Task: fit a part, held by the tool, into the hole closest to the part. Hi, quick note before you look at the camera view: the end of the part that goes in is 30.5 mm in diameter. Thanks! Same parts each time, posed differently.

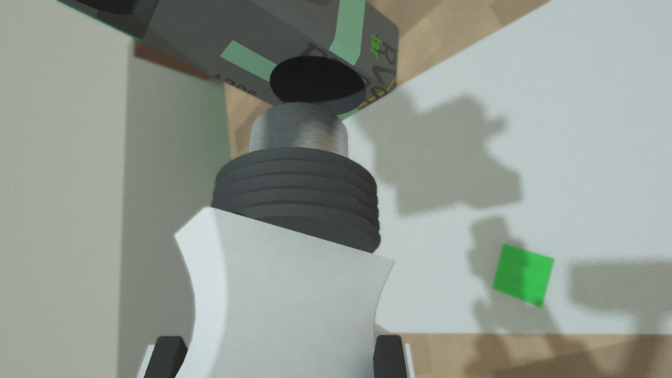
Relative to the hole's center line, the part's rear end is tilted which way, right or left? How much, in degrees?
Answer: Right, 5 degrees
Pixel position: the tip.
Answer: (300, 133)
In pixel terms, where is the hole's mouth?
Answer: (317, 89)
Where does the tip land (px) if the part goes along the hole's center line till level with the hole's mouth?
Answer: (306, 97)
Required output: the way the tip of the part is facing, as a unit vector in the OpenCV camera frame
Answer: [-0.01, -0.87, 0.50]

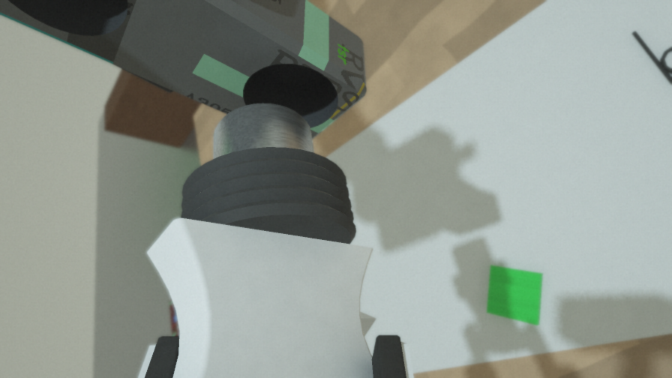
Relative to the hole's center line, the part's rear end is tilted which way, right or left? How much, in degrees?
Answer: Right, 8 degrees
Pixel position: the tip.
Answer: (263, 134)
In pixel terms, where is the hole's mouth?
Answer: (291, 100)
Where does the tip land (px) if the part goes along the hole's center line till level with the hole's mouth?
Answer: (266, 106)
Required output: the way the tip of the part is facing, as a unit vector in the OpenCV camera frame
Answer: [-0.15, -0.86, 0.49]

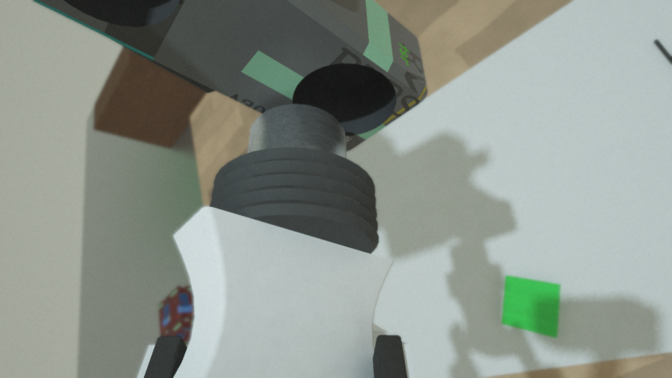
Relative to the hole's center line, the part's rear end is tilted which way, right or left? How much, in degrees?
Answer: 0 degrees
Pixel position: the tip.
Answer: (298, 135)
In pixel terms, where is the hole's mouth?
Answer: (344, 104)
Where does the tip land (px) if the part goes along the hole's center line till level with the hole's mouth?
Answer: (298, 129)
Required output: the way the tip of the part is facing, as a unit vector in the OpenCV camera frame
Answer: [-0.01, -0.86, 0.51]

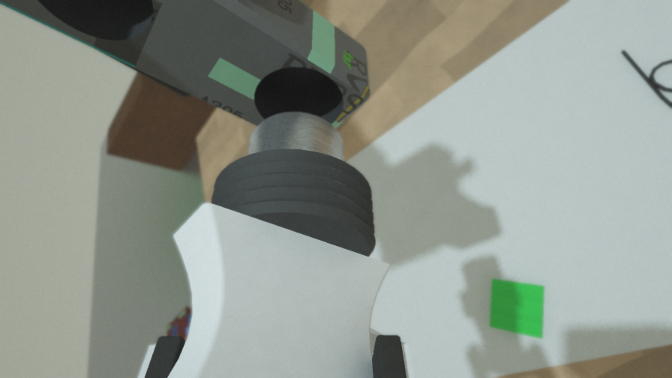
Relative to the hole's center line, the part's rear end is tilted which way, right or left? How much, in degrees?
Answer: 0 degrees
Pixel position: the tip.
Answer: (297, 143)
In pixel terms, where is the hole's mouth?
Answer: (299, 103)
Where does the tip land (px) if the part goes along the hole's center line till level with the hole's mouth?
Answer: (299, 108)
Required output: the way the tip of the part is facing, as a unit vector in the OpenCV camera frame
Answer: [-0.01, -0.82, 0.57]

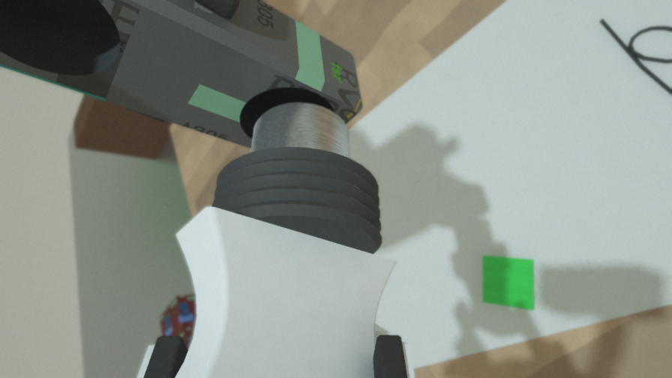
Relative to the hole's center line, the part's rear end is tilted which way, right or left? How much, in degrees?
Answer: Left, 6 degrees
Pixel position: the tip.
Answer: (302, 133)
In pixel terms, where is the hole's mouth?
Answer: (288, 121)
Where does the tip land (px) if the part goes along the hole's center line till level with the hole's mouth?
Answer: (301, 119)
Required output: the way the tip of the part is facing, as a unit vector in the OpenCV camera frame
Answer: [0.00, -0.87, 0.50]
